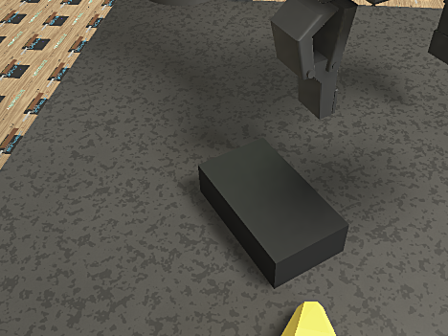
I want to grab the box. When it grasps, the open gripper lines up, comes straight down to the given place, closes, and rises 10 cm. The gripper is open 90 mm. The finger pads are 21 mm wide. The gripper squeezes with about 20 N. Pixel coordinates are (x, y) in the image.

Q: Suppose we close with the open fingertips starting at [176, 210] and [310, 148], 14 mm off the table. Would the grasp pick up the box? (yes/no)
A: yes
